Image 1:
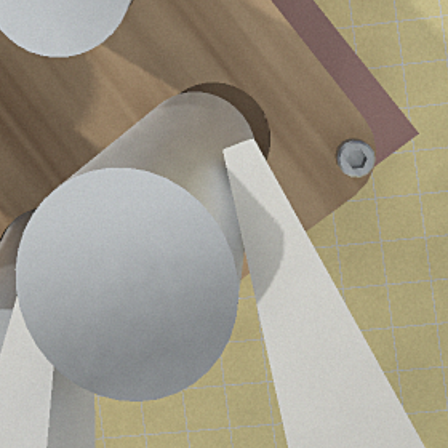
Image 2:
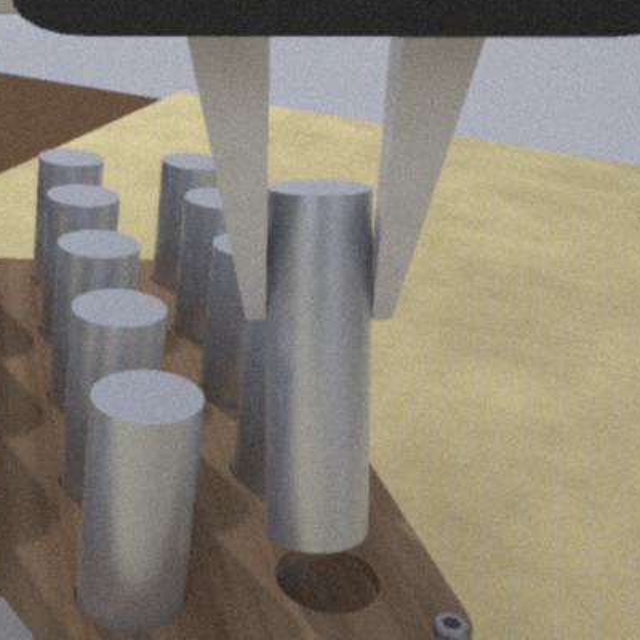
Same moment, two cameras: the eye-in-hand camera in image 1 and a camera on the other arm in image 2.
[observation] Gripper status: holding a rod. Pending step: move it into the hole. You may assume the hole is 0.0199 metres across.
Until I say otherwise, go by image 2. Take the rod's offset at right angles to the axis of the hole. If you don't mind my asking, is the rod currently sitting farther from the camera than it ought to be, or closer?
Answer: farther

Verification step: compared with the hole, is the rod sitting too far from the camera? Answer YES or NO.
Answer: YES

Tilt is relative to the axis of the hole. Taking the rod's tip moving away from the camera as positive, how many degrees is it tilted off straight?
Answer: -7°

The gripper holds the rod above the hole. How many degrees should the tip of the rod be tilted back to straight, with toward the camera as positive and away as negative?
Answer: -7°

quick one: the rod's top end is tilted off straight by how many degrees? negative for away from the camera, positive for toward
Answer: -7°

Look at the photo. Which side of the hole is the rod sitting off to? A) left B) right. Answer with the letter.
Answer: A

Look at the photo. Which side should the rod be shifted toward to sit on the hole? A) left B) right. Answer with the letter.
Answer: B

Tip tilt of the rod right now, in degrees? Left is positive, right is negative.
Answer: -7°
